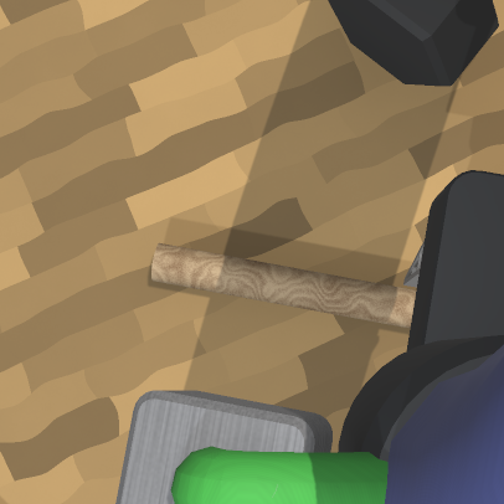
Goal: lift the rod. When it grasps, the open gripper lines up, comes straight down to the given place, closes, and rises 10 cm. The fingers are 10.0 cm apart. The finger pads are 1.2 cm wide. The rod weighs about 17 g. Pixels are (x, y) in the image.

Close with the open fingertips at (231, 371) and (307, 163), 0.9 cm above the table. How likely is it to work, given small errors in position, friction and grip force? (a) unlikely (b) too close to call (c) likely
b
